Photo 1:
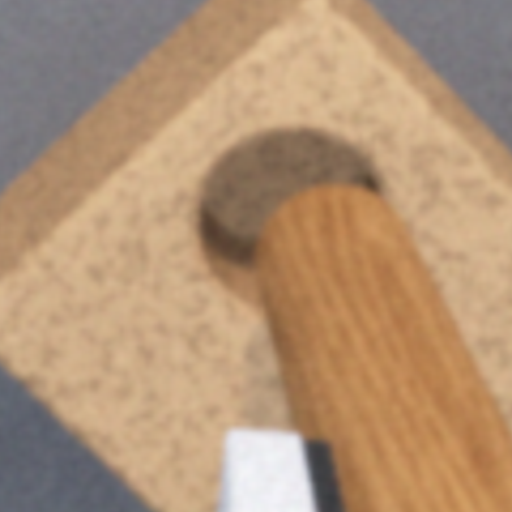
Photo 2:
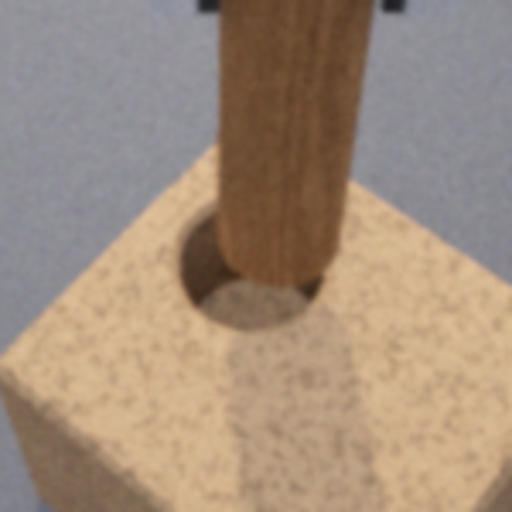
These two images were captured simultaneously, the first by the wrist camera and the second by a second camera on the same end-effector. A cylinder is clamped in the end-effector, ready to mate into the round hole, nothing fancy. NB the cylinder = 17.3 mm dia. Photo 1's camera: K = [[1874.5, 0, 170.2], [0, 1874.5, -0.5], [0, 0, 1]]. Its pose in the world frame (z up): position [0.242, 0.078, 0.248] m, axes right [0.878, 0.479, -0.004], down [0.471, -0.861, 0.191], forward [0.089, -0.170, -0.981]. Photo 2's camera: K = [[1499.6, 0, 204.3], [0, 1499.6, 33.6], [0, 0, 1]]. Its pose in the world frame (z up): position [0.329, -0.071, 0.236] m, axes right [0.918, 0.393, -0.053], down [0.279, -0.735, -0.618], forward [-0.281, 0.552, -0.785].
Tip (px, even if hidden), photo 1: (332, 256)
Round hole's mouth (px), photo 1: (292, 227)
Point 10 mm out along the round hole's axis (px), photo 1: (298, 256)
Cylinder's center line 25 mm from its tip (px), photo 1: (367, 348)
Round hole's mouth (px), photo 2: (251, 261)
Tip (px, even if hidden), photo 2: (278, 236)
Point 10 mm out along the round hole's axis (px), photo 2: (249, 225)
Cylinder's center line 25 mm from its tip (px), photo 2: (285, 138)
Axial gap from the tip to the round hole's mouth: 7 mm
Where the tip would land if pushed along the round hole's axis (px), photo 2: (278, 263)
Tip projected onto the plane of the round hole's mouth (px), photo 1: (327, 235)
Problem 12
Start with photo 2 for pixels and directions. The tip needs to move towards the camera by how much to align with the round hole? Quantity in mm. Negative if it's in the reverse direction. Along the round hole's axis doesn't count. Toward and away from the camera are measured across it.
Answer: -1
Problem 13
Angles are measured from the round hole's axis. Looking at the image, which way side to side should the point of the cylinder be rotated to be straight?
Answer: Right
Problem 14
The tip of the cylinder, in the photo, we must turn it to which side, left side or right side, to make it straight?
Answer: right
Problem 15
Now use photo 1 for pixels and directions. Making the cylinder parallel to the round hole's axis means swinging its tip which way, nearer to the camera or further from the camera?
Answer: Further
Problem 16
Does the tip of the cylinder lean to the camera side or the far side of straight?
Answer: It leans to the camera side, by 2°.
